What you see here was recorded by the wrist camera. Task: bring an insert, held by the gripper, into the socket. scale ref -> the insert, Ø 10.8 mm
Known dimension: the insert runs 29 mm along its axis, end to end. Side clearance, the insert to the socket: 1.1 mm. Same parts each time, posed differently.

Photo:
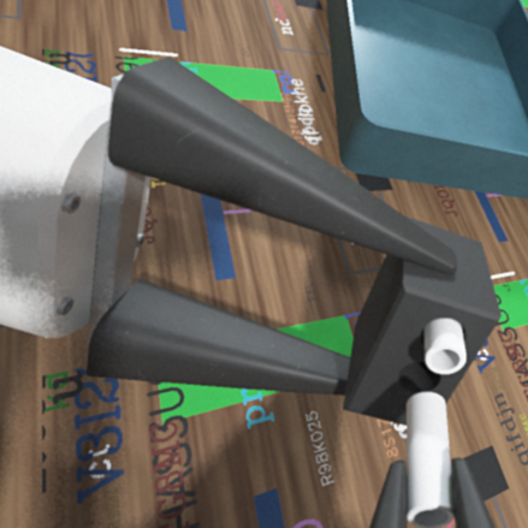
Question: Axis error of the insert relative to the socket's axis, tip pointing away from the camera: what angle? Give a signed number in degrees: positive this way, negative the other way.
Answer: -3.8

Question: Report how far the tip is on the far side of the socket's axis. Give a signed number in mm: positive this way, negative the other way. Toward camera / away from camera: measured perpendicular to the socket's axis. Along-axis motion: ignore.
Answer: -1

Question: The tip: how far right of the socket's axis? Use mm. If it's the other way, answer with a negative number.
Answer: +2

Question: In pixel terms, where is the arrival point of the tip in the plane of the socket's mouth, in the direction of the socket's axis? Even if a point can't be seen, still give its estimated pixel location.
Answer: (424, 375)

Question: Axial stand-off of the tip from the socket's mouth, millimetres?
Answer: 11 mm

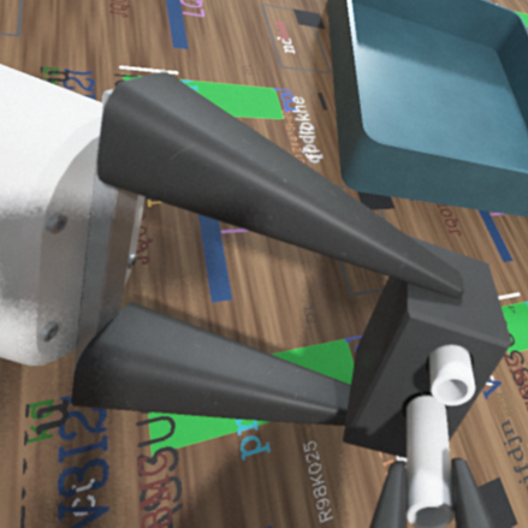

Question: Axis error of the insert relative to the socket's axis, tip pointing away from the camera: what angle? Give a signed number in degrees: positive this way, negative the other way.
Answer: -0.6

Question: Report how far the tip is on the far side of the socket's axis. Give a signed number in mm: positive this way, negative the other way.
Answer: 0

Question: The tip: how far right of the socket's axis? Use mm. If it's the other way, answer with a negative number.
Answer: 0

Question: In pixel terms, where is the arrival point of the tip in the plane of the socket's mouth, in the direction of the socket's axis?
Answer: (426, 408)

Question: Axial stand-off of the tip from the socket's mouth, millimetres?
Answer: 1 mm

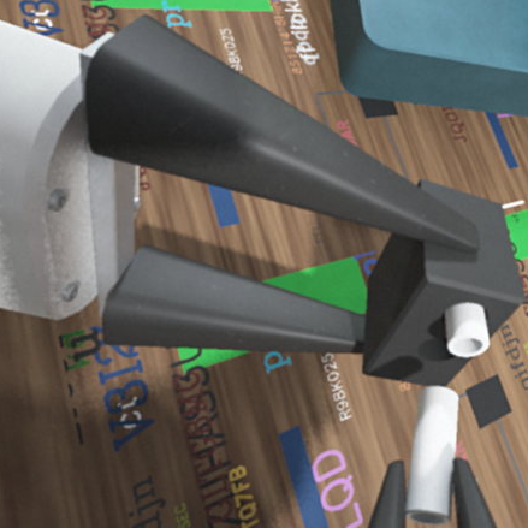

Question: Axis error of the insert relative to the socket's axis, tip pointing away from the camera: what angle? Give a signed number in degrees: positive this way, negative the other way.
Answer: 0.0

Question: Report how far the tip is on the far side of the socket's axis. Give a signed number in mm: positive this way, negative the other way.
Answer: -2

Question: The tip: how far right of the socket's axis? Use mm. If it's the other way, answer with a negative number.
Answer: -1

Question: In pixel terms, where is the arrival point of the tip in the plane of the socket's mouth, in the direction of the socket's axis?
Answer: (435, 347)

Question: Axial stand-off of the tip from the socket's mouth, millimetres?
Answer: 15 mm

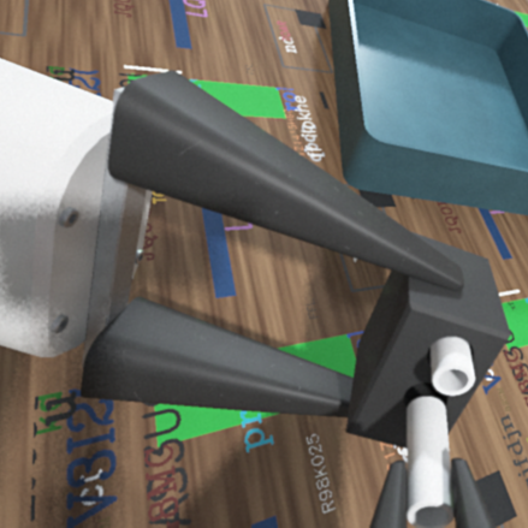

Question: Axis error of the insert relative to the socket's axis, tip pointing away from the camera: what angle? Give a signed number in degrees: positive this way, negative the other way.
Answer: 0.0

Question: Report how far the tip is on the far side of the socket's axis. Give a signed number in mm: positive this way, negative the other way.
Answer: 0

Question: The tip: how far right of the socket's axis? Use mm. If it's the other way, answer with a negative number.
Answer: 0

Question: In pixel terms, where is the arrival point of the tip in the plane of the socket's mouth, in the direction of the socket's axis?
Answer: (425, 399)

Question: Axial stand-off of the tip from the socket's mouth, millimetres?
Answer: 4 mm

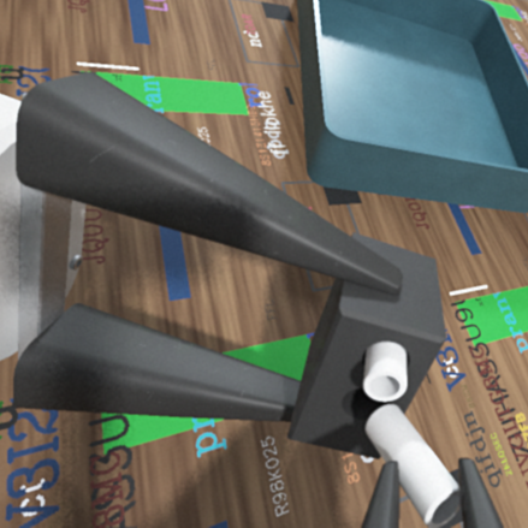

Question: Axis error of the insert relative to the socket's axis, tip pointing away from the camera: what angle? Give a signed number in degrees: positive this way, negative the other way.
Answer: +5.5

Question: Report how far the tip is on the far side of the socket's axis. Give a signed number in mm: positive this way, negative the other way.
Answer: 0

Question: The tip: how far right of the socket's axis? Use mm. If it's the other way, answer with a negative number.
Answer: +6

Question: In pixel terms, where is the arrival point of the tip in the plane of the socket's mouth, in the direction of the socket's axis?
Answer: (383, 404)

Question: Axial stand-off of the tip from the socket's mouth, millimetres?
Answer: 5 mm
